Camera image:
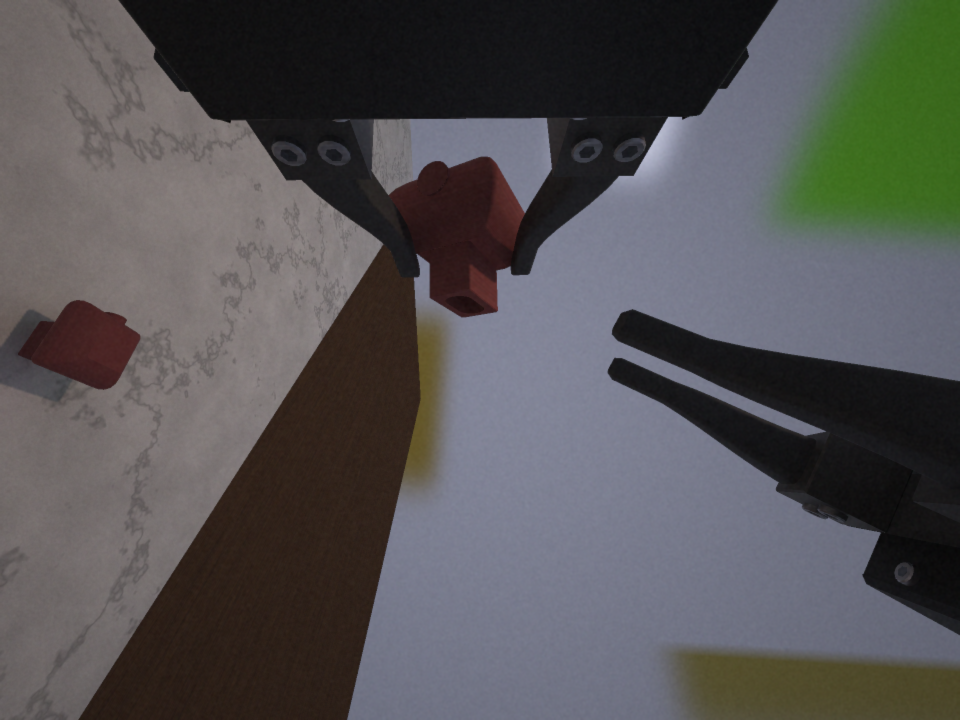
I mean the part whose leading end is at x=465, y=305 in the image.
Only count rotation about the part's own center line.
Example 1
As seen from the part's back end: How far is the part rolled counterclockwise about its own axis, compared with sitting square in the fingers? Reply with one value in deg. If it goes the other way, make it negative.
-26
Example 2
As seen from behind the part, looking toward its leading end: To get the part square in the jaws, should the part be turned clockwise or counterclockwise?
Counterclockwise
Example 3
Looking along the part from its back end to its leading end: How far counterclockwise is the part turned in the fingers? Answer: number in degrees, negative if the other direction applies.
-26
